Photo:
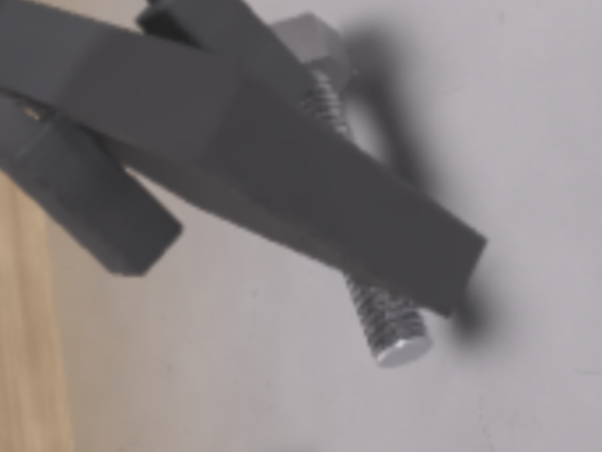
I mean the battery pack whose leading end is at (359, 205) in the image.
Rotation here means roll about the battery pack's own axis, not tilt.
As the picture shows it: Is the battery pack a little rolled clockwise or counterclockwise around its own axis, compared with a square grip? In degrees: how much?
counterclockwise, 17 degrees
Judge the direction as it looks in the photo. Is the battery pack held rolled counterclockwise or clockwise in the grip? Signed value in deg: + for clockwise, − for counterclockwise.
-17
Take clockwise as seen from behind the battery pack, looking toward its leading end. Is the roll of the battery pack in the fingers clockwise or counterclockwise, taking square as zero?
clockwise
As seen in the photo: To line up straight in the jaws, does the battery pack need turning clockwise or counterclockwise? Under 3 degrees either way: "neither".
clockwise
